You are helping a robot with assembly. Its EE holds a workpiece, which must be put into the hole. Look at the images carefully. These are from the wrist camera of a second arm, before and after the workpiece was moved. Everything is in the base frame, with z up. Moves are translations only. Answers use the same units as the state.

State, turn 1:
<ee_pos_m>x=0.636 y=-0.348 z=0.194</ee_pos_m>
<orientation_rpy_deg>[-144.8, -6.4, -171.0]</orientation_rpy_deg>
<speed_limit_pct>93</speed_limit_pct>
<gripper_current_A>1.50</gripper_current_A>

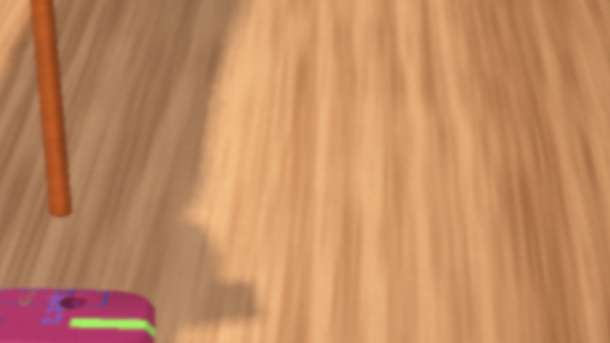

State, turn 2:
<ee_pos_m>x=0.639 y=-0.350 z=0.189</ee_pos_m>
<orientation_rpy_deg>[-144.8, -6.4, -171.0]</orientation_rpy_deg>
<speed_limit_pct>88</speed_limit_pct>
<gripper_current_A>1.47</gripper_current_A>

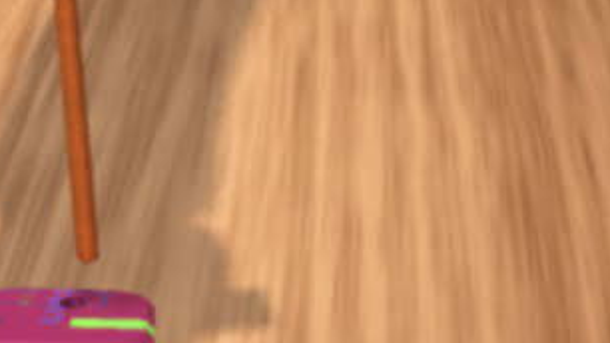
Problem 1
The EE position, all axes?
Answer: x=0.639 y=-0.350 z=0.189
